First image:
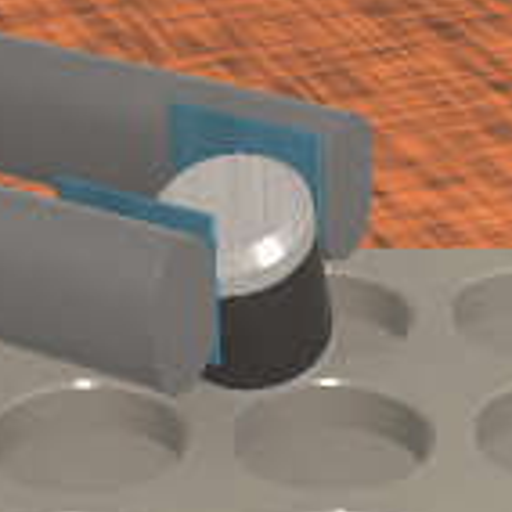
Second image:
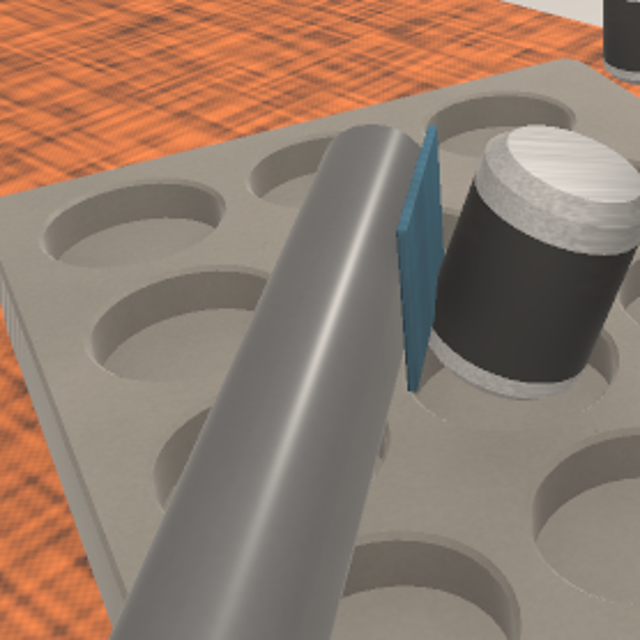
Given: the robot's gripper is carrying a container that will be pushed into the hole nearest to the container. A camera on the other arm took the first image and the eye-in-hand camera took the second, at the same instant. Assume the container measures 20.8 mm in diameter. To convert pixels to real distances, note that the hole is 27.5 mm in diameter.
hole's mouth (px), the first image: x=329, y=432
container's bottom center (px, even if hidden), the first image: x=261, y=350
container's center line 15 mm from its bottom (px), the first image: x=243, y=274
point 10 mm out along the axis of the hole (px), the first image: x=331, y=368
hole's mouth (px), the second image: x=511, y=360
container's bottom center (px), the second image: x=498, y=355
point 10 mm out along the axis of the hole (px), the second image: x=508, y=297
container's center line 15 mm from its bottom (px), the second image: x=538, y=254
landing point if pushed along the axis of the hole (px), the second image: x=501, y=415
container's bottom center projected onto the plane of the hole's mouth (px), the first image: x=260, y=408

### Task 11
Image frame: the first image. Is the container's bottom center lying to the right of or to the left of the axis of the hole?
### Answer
left

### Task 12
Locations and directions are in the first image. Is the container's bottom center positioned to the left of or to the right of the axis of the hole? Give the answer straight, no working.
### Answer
left

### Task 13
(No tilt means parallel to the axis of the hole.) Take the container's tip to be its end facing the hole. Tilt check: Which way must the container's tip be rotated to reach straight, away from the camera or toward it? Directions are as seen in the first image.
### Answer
The tip must be rotated 19.5° toward the camera.

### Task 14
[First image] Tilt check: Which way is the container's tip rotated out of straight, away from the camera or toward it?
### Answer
The tip is rotated 19.5° away from the camera.

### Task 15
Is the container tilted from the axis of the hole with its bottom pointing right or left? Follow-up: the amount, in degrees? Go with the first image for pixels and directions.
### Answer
8.5 deg right

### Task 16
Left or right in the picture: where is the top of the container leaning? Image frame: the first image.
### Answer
Left

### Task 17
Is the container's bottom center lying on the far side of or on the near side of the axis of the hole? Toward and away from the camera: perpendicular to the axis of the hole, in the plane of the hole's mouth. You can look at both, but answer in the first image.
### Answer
far side

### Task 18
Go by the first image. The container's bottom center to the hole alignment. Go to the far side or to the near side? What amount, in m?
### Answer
0.006 m to the near side

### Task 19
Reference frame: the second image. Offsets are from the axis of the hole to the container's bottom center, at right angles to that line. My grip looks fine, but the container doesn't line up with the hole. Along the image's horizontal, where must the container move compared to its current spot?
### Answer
To the right of it.

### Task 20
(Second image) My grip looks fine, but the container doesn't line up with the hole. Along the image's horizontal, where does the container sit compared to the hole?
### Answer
To the left of it.
